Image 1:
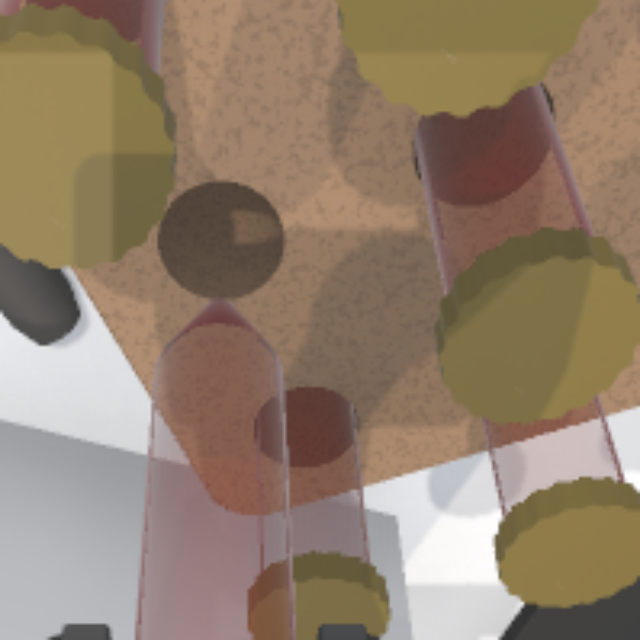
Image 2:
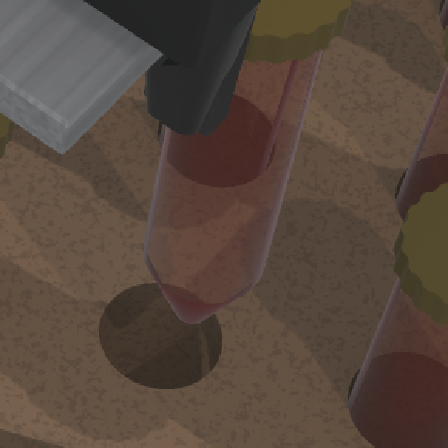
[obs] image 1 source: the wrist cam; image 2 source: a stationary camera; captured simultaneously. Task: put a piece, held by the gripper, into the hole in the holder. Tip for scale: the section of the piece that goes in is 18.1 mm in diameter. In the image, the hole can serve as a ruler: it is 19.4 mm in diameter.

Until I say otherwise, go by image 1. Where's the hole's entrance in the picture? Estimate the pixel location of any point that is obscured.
x=221, y=243
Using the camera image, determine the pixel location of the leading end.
x=219, y=312
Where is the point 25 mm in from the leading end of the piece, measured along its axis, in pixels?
x=218, y=421
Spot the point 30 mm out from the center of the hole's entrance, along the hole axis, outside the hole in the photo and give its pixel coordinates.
x=220, y=372
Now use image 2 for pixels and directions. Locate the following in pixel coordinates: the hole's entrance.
x=160, y=335
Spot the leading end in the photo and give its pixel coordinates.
x=190, y=311
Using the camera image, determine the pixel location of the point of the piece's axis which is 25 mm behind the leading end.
x=212, y=218
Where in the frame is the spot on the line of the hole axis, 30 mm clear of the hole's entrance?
x=190, y=230
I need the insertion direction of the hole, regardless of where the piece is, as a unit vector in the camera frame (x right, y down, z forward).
[-0.05, 0.54, 0.84]
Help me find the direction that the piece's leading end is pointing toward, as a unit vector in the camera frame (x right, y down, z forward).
[-0.02, 0.55, 0.83]
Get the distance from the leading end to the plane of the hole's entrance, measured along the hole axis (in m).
0.0115 m
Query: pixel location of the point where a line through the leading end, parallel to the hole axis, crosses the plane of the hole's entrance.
x=179, y=350
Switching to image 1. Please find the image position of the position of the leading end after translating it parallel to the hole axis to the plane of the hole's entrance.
x=219, y=266
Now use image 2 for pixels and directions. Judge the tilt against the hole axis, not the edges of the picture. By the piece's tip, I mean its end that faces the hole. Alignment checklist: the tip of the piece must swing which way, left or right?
left
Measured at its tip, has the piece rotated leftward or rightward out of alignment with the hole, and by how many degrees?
Rightward, 2°
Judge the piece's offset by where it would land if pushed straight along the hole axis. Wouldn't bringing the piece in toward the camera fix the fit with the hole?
No
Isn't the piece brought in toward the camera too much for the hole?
Yes
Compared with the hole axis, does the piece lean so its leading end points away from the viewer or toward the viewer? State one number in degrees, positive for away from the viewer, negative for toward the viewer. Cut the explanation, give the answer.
-1
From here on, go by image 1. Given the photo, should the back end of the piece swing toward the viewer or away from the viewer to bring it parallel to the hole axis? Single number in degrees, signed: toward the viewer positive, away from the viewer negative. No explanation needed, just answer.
-2
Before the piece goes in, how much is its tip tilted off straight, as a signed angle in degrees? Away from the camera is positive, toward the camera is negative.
+2°
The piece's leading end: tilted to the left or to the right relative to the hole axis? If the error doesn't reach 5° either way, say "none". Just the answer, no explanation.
none
